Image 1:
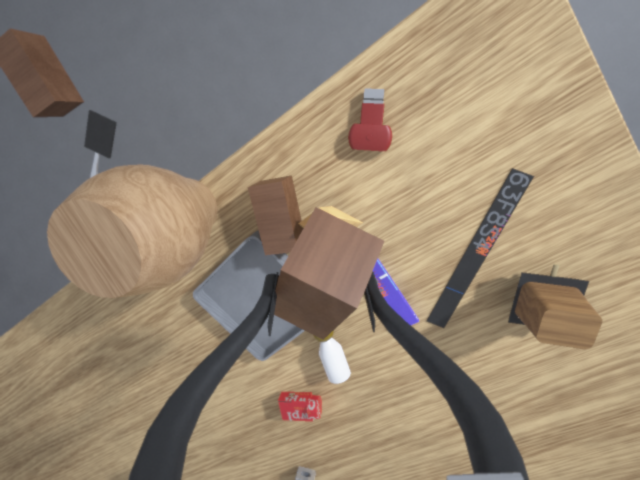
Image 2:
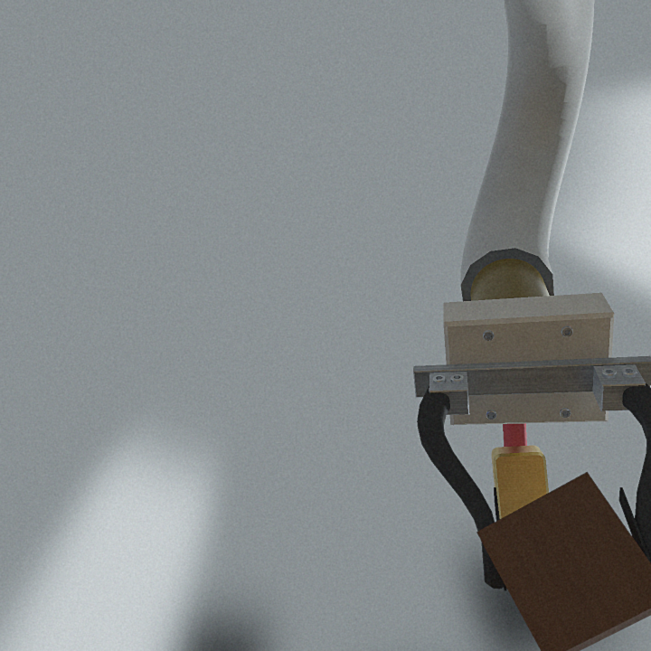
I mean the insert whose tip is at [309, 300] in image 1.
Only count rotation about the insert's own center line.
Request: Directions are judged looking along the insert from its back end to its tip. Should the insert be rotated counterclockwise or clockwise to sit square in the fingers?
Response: counterclockwise
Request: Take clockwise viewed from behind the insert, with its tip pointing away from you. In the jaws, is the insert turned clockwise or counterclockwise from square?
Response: clockwise
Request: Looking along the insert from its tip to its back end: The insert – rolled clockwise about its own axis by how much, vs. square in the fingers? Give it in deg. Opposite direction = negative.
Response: -26
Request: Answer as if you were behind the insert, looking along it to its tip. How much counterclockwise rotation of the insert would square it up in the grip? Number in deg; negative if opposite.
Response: +26
